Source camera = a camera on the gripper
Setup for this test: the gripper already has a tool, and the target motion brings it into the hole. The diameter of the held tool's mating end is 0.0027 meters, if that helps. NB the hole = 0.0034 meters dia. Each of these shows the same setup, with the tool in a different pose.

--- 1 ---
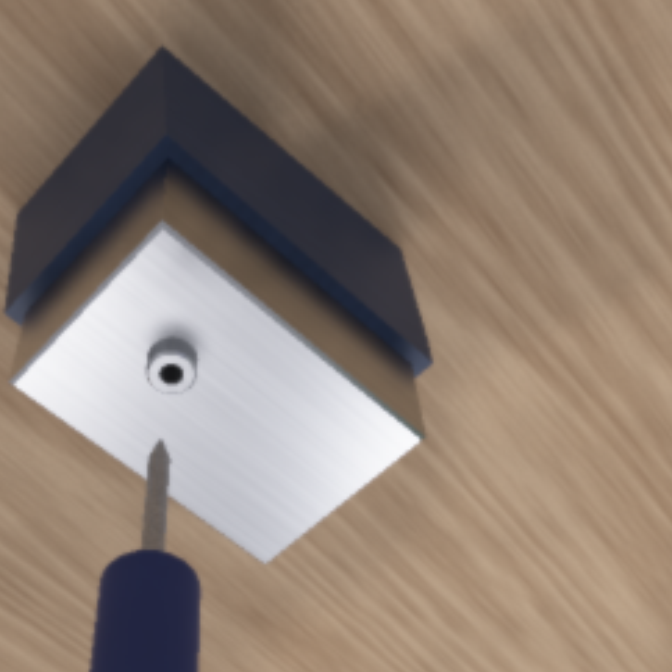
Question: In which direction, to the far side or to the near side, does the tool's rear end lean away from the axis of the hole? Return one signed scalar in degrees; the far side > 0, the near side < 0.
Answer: 0

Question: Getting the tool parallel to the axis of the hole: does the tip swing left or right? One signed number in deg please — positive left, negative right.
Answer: 0

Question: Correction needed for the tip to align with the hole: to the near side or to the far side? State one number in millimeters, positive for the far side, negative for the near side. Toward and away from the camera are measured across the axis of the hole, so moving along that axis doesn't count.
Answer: 1.1

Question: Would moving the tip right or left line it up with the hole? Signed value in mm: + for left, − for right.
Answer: -0.8

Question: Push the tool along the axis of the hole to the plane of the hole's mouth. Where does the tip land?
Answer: [165, 367]

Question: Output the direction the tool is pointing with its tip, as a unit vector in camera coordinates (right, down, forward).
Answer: [0.05, -0.65, 0.76]

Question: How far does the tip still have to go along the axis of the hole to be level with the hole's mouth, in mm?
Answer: 16.7 mm

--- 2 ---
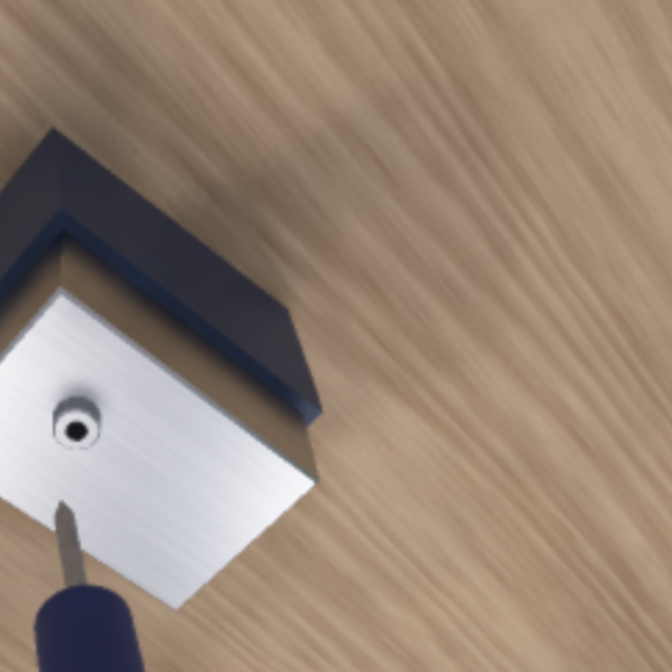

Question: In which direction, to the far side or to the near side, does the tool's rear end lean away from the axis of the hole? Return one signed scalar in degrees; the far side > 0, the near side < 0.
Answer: -5

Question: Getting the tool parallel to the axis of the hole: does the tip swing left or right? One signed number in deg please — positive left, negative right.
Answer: -6

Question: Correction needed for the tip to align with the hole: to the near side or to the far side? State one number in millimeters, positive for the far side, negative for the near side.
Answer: 2.1

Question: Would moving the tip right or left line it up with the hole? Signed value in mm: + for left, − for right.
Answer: -1.8

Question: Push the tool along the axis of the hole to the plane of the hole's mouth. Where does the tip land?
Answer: [64, 417]

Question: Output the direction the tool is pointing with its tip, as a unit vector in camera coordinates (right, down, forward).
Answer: [-0.15, -0.53, 0.83]

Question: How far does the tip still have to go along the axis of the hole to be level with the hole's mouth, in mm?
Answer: 20.5 mm

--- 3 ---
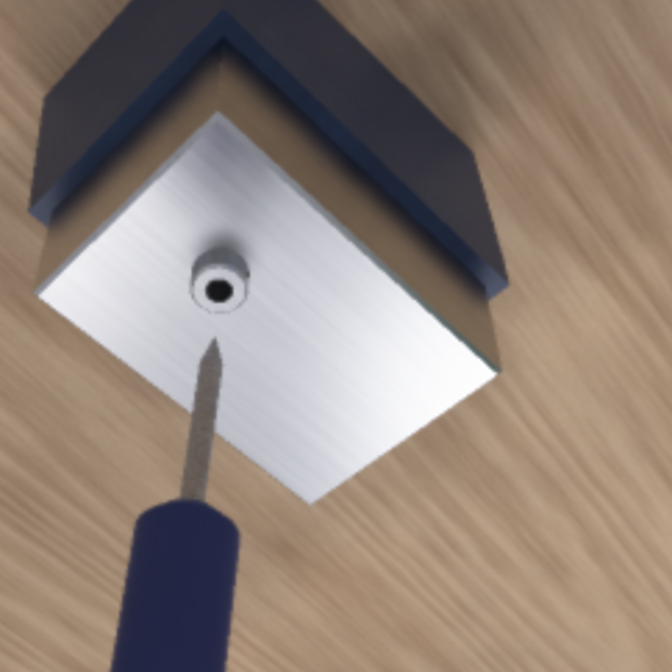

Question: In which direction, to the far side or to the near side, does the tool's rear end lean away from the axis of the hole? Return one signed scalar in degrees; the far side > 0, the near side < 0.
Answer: 11

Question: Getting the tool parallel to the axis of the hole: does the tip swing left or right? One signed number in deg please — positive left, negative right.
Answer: 3

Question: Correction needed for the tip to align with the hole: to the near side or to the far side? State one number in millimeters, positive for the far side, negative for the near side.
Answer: -1.6

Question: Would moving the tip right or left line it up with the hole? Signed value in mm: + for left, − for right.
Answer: -0.1

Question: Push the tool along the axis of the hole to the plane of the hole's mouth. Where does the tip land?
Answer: [217, 302]

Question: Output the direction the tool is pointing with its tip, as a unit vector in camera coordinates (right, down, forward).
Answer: [0.13, -0.82, 0.56]

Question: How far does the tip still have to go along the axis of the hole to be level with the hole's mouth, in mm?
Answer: 7.3 mm

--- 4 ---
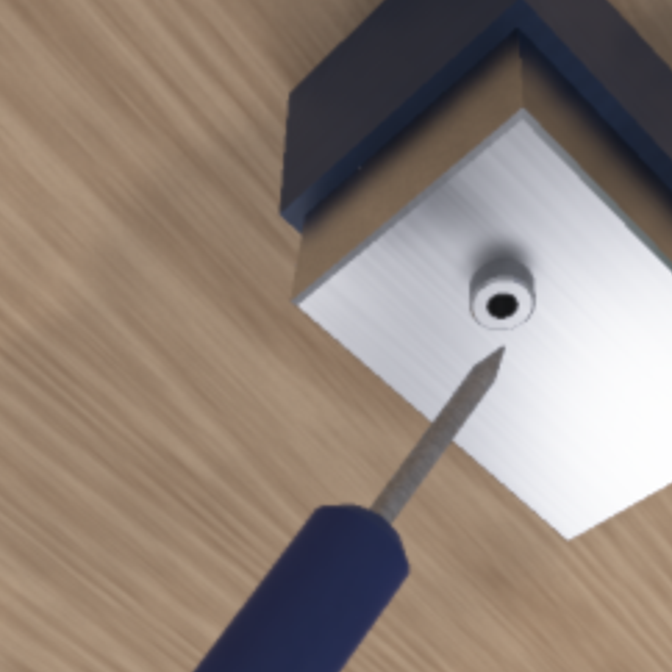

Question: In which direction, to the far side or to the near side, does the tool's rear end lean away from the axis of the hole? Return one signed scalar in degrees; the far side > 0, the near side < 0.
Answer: 13

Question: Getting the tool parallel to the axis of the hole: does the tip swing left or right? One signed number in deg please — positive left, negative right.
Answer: 30

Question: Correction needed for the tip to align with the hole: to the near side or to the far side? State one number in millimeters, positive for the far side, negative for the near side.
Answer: 0.0

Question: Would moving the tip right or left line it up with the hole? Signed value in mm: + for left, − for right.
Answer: 0.0

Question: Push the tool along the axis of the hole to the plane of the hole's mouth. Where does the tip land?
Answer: [502, 306]

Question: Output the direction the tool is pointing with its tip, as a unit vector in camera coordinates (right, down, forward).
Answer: [0.59, -0.74, 0.32]

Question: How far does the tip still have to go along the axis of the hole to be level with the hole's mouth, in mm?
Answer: 7.4 mm

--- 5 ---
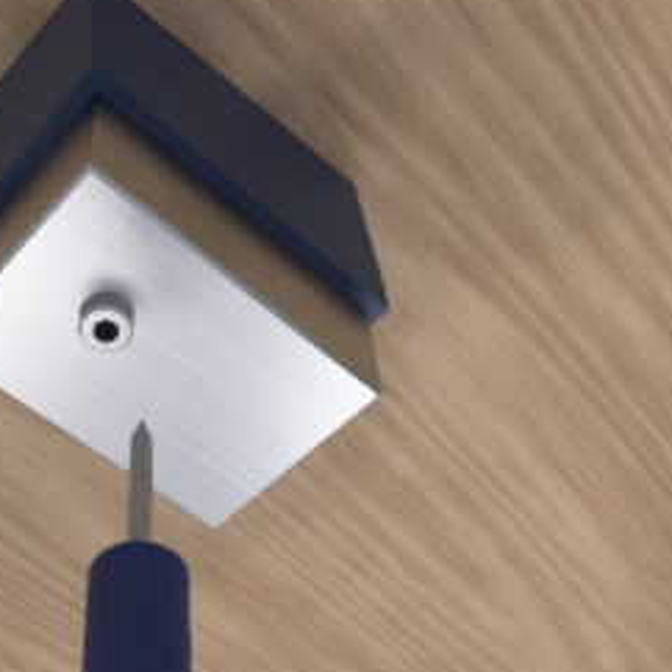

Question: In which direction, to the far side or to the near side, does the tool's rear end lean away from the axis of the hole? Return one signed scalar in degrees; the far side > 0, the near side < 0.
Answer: 0

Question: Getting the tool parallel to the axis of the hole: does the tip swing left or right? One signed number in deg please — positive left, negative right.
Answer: 0

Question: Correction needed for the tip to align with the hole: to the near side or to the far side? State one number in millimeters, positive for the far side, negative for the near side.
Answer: -6.8

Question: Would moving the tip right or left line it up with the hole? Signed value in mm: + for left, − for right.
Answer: 4.9

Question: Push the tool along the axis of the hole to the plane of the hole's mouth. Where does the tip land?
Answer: [143, 378]

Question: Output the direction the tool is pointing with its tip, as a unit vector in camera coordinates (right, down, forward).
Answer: [0.01, -0.69, 0.73]

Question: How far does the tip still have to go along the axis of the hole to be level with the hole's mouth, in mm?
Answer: 8.6 mm

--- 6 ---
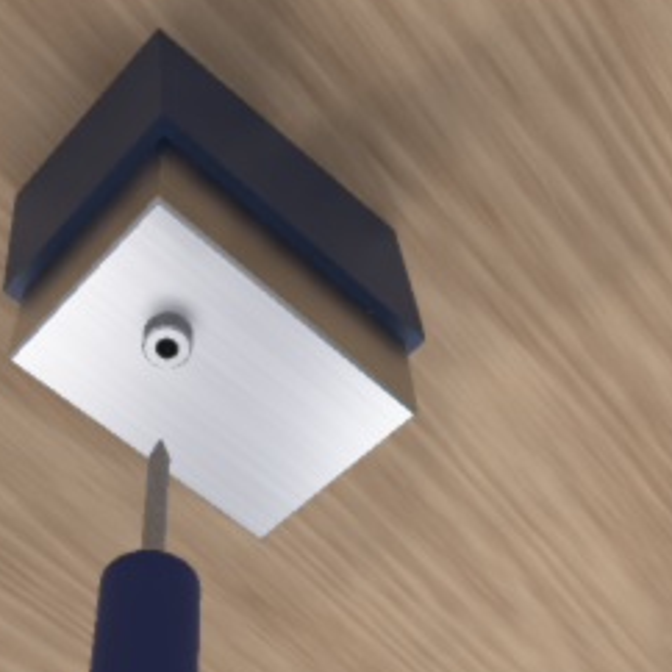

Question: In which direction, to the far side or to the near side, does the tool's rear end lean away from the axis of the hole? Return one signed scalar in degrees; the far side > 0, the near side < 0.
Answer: 0

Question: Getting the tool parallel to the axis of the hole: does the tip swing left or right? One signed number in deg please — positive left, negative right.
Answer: 0

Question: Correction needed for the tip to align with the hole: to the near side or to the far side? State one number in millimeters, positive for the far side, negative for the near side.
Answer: 0.0

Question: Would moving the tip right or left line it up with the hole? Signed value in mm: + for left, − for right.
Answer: 0.0

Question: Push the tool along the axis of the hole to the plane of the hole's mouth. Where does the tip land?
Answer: [167, 348]

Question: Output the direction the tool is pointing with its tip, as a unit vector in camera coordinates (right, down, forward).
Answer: [0.05, -0.65, 0.76]

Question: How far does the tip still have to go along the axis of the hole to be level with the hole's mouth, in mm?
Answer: 21.4 mm

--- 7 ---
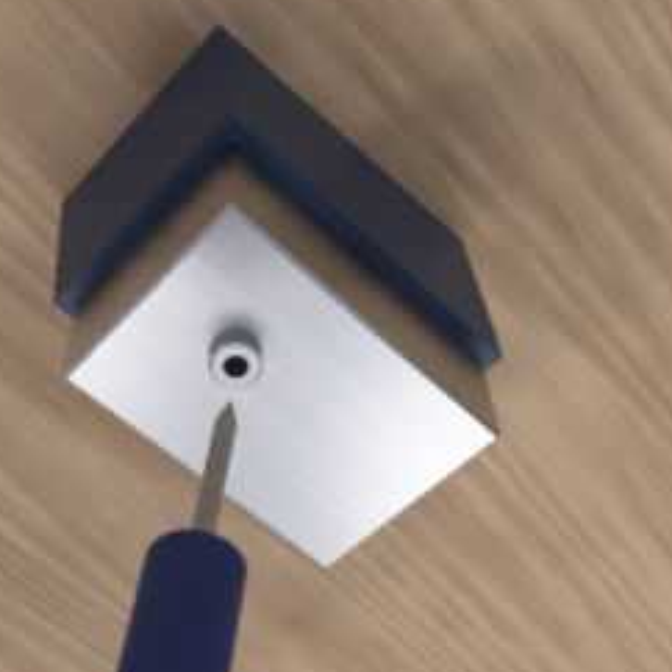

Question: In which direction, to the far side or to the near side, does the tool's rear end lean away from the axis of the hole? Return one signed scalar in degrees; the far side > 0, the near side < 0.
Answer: 6

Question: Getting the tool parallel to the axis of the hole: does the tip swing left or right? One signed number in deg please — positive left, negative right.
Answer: 7

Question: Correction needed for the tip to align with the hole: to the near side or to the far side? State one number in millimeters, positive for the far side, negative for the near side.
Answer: 1.7

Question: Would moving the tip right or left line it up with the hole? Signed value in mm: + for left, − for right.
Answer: -0.7

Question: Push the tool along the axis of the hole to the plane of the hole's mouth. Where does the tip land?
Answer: [230, 355]

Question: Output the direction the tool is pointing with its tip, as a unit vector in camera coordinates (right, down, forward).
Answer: [0.17, -0.71, 0.68]

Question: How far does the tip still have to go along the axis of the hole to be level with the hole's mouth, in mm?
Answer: 10.5 mm

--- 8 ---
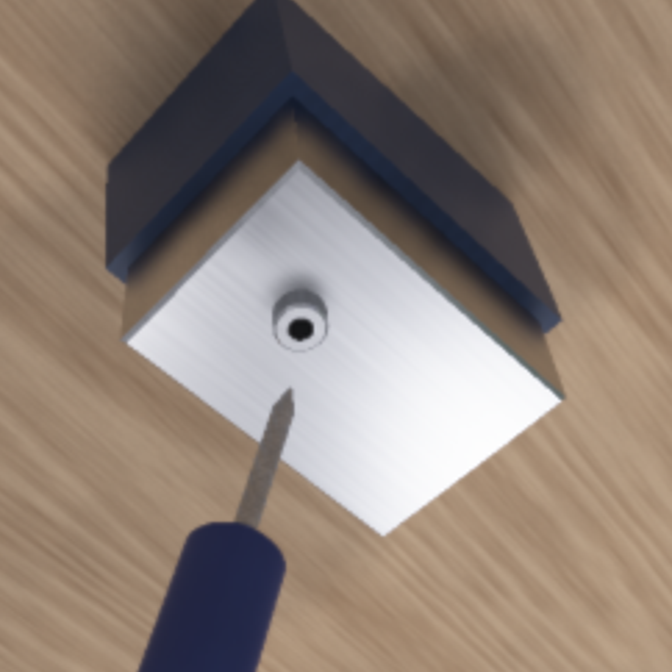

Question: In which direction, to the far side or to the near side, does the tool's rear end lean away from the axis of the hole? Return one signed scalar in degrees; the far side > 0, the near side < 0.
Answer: 6

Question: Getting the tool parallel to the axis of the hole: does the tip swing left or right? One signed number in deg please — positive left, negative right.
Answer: 15

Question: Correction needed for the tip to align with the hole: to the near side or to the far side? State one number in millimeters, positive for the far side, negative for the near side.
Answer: -0.2

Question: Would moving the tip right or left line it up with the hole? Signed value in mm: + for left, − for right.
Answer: -1.8

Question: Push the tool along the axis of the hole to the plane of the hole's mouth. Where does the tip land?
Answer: [286, 332]

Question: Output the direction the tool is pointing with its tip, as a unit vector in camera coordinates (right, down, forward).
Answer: [0.28, -0.73, 0.63]

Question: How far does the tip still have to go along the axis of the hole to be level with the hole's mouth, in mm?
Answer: 12.4 mm
